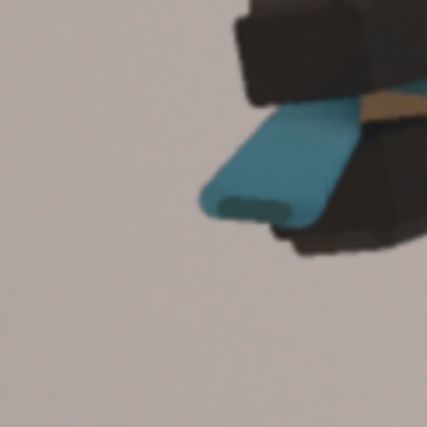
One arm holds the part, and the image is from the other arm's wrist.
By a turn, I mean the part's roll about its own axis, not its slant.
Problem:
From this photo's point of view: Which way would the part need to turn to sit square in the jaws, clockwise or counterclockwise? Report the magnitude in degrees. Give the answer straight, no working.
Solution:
counterclockwise, 17 deg
